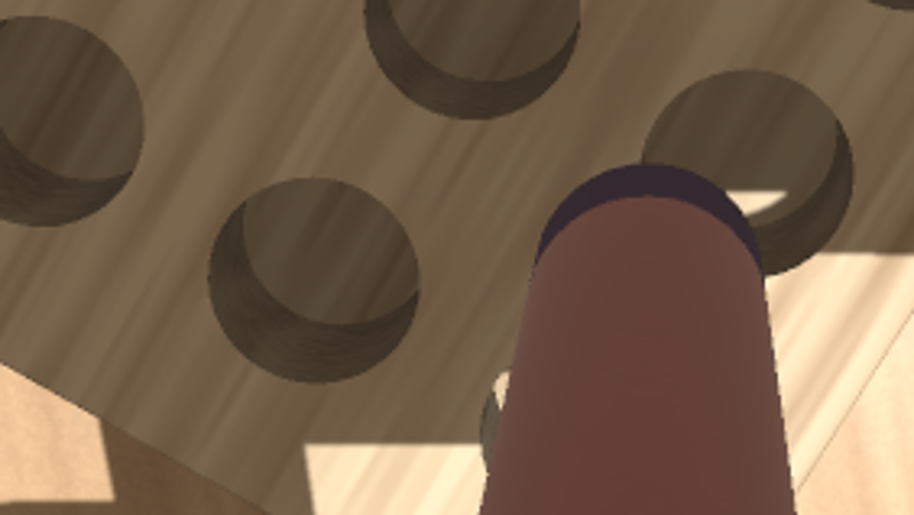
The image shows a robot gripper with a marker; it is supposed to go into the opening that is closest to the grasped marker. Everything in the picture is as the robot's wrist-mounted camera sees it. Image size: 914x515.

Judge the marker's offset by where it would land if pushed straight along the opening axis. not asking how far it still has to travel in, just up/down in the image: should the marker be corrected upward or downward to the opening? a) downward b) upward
b

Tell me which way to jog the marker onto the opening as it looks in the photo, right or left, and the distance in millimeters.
Right, 8.9 millimeters

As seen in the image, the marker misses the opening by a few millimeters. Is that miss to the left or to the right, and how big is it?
To the left, 8.9 mm
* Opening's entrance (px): (746, 175)
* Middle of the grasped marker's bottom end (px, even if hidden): (648, 271)
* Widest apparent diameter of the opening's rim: 214 px
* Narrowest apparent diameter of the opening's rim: 208 px
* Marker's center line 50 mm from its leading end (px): (641, 454)
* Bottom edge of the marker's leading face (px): (648, 369)
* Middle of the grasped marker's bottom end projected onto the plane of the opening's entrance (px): (648, 214)
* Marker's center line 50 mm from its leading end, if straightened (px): (649, 452)
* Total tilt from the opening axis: 1°
